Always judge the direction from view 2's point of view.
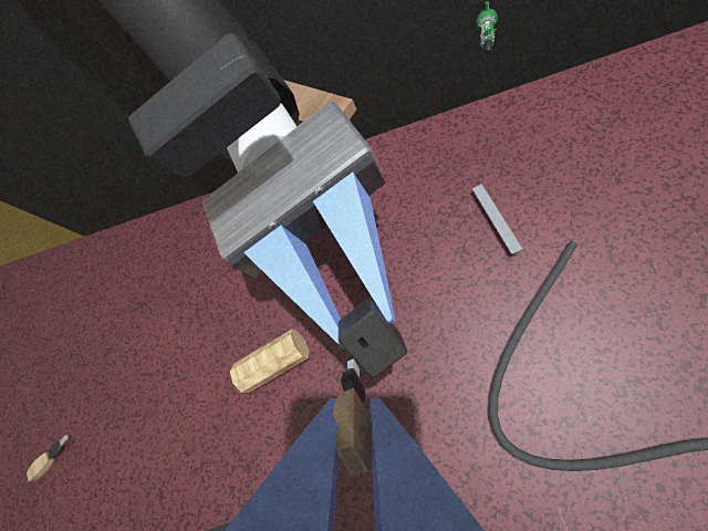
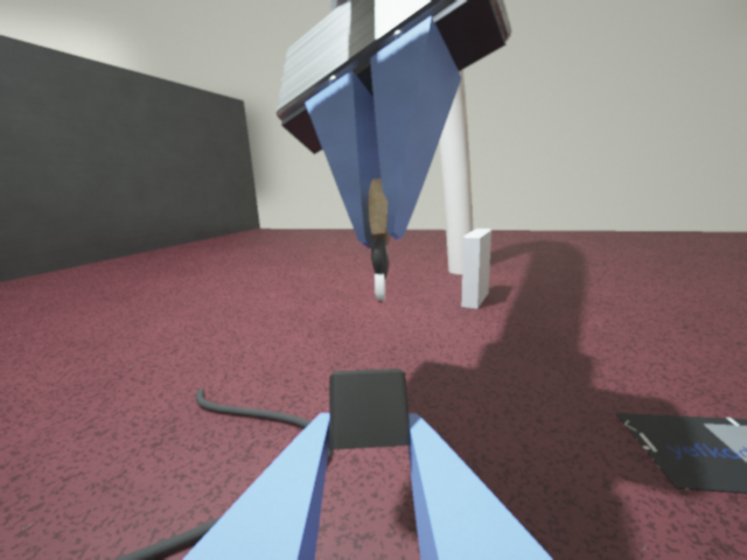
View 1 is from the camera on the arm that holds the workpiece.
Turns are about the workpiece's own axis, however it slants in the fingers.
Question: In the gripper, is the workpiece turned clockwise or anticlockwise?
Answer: Clockwise
